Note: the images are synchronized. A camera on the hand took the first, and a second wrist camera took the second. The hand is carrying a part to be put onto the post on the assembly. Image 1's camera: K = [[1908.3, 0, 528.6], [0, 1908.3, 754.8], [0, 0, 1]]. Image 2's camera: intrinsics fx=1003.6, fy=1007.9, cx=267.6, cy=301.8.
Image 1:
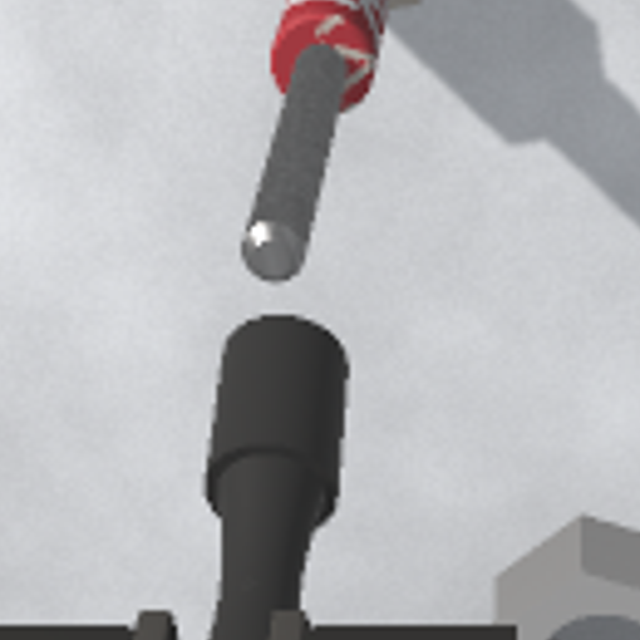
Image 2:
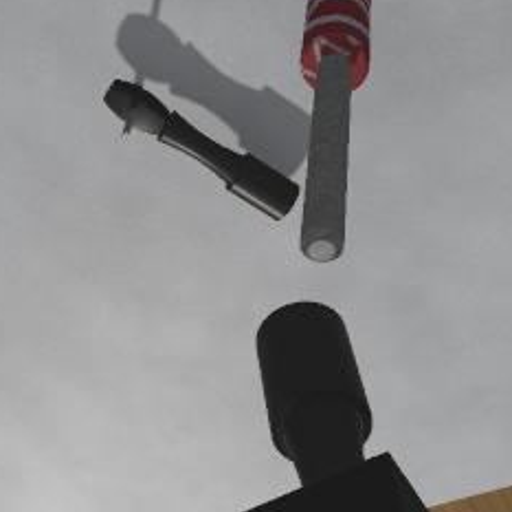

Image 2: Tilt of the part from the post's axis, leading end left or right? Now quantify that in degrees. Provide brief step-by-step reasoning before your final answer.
Leading end at (300, 337)
20 mm back along its center line: (330, 466)
If it were straight, that would be at (288, 483)
The difference has a component of 41.0 px right
At about 10.55 px/mm, that's 41.0 / 10.55 = 3.9 mm
Its rear end leans asin(3.9 / 20) = 11° that way, so its leading end points left
Answer: left, 11°

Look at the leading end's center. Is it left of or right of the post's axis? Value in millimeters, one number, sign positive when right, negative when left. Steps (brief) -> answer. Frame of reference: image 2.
Leading end at (300, 337), post at (321, 250)
Gap along the axis ≈ 18.7 mm
Pushed straight on, it lands at (310, 231)
Its miss has a component of 13.0 px left
Scale that way ≈ 8.01 px/mm
Offset = 13.0 / 8.01 = 1.6 mm
Answer: -1.6

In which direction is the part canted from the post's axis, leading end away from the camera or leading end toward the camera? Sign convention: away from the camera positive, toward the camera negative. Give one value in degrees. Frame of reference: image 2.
7

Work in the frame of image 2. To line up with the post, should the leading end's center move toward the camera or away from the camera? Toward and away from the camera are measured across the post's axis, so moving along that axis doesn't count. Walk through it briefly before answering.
Image 2: leading end at (300, 337), post at (321, 250)
Image 1: leading end at (286, 361), post at (271, 258)
Let g be the gap along the axis, d the offset away from image 2's camera, and s the offset to the right in image 2
s ≈ -1.6 mm
In image 2 it looks 9.6 mm out along the axis: 0.63 g + 0.77 d + 0.01 s = 9.6
In image 1 it looks 3.1 mm across the axis (right is positive): -0.98 d - 0.19 s = 3.1
Solving: g = 18.8 mm, d = -2.9 mm
Answer: away

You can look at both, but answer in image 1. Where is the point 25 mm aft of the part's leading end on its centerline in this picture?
(260, 594)

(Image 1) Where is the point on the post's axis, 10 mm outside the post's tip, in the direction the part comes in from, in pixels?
(258, 311)

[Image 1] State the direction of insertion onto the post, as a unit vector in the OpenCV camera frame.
[0.01, -0.64, 0.77]

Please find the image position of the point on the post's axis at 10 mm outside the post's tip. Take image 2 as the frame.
(317, 304)

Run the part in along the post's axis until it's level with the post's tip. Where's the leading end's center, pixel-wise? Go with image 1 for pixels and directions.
(309, 258)

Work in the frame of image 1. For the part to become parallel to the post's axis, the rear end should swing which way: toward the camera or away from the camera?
toward

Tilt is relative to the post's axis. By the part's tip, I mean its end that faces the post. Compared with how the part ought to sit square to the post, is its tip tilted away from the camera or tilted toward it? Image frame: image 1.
Toward it
